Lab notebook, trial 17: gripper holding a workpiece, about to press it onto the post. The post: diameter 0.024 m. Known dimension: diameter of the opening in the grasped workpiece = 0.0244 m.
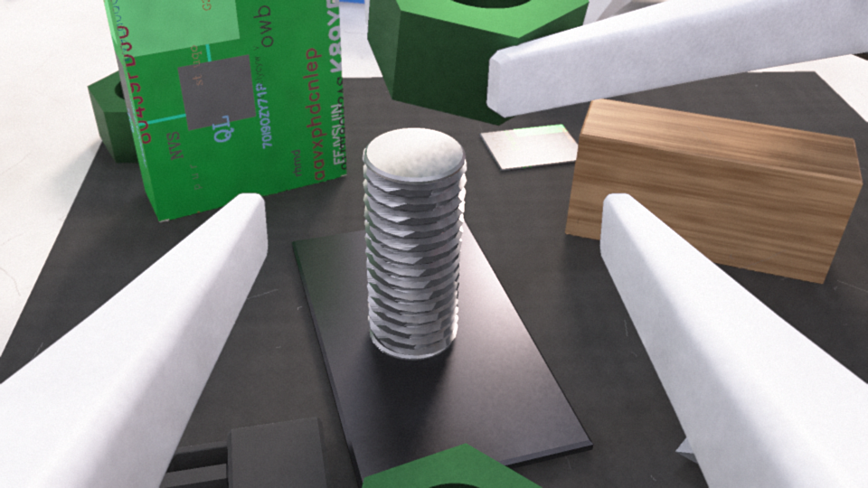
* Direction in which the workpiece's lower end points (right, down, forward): [-0.12, 0.69, 0.71]
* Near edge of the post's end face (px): (412, 177)
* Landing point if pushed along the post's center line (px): (461, 143)
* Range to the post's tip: 18.9 cm
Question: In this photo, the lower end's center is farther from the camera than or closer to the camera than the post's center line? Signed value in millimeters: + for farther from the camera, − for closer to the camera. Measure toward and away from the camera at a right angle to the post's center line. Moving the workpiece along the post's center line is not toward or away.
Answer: 4.3
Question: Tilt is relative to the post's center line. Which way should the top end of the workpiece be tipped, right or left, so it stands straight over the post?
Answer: It should be tipped left.
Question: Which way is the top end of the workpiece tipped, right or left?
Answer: It's tipped right.
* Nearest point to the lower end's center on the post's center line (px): (415, 70)
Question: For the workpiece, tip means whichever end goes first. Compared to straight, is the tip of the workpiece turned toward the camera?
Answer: No
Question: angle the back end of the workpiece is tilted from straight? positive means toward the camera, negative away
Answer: +9°
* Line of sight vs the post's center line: 59°
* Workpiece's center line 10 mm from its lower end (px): (472, 22)
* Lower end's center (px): (465, 63)
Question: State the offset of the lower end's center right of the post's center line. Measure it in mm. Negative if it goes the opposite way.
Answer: 10.5
